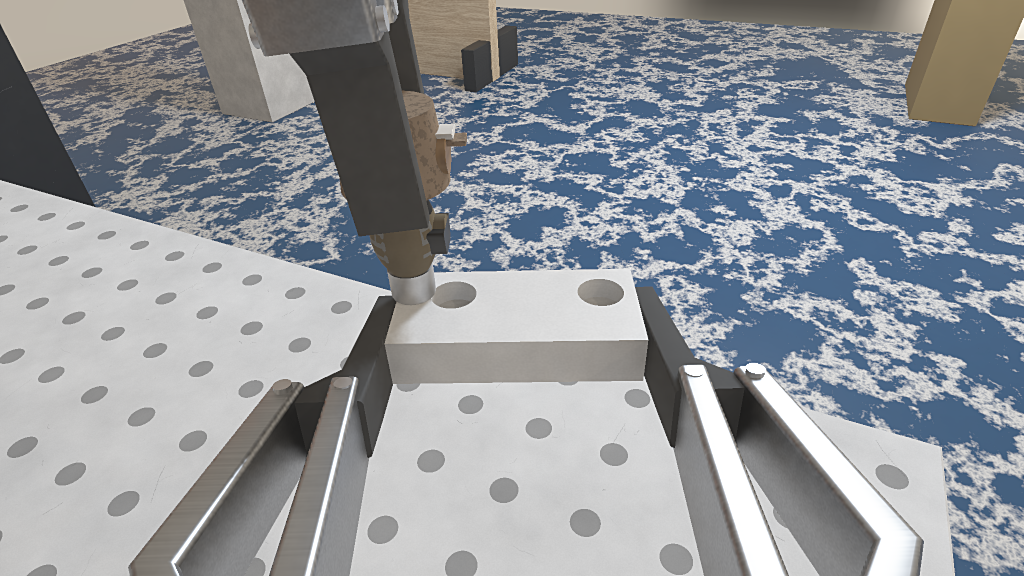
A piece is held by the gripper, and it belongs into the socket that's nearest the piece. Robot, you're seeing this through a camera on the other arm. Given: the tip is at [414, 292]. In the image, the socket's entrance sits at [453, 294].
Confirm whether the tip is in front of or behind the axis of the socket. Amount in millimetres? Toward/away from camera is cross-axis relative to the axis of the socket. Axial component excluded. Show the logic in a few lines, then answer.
Tip at [414, 292], socket at [453, 294]
Gap along the axis ≈ 0.2 mm
Pushed straight in, it lands at [414, 292]
Its miss has a component of 7.2 px away from the viewer
Scale that way ≈ 1.82 px/mm
Offset = 7.2 / 1.82 = 4.0 mm
So: behind, 4.0 mm

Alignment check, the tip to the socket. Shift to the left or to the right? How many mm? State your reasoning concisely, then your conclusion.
Tip at [414, 292], socket at [453, 294]
Gap along the axis ≈ 0.2 mm
Pushed straight in, it lands at [414, 292]
Its miss has a component of 38.8 px to the left
Scale that way ≈ 3.17 px/mm
Offset = 38.8 / 3.17 = 12.2 mm
So: right, 12.2 mm
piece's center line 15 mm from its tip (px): [407, 252]
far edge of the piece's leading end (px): [413, 280]
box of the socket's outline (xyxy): [430, 281, 476, 308]
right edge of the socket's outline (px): [476, 291]
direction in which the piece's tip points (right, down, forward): [0.04, 0.81, 0.58]
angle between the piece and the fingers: 4°
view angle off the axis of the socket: 54°
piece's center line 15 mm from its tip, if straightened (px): [407, 252]
